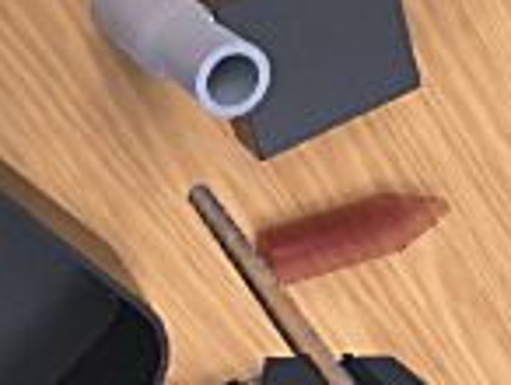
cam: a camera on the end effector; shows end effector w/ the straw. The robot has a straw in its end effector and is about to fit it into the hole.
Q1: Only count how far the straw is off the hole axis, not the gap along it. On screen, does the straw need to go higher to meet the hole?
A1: Yes

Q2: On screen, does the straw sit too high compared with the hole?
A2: No

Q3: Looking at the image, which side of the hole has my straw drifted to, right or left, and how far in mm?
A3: Left, 3.9 mm

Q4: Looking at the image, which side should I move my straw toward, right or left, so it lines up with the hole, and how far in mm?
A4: Right, 3.9 mm

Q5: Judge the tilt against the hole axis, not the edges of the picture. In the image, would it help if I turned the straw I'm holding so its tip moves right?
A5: No

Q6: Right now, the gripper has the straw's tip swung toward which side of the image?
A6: Right

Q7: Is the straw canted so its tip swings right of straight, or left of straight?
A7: Right
